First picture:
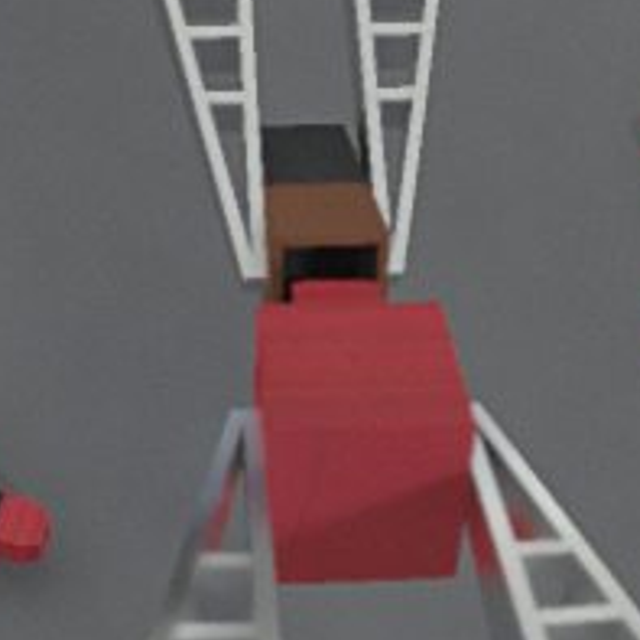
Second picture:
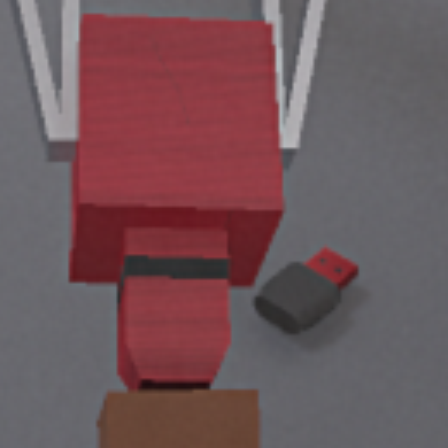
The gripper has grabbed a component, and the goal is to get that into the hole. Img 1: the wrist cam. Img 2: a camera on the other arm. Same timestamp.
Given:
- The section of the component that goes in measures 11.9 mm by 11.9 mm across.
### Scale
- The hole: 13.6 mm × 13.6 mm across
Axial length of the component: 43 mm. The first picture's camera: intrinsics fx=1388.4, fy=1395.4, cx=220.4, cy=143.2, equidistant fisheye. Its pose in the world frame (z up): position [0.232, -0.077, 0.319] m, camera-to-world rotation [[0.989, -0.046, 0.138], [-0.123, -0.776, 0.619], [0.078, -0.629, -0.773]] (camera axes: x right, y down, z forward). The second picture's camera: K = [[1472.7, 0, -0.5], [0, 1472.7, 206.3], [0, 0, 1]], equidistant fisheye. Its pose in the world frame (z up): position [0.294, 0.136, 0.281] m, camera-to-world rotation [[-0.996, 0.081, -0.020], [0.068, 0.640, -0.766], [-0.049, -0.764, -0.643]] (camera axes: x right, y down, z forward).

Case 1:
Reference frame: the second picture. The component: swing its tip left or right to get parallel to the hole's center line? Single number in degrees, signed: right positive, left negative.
1
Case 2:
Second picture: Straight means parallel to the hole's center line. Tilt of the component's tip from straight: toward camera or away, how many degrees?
Toward, 6°
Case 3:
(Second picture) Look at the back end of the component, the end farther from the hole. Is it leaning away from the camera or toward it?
Away
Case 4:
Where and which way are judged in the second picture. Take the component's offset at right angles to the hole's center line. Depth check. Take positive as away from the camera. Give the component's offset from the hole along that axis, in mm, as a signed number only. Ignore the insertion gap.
+2
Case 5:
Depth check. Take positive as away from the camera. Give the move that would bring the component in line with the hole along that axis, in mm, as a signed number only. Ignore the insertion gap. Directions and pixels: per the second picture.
-2
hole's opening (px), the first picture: [329, 289]
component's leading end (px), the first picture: [331, 305]
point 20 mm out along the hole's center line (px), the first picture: [350, 358]
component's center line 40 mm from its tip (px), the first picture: [363, 491]
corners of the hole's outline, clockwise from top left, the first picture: [282, 246], [379, 243], [375, 330], [281, 333]
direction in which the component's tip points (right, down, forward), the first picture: [-0.03, -0.44, 0.90]
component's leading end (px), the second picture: [172, 391]
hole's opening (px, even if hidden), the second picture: [174, 405]
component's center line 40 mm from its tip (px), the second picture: [168, 87]
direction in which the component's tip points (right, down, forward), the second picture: [-0.04, 0.91, -0.42]
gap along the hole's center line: 2 mm
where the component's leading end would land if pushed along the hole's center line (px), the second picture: [172, 408]
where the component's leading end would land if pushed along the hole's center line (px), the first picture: [329, 299]
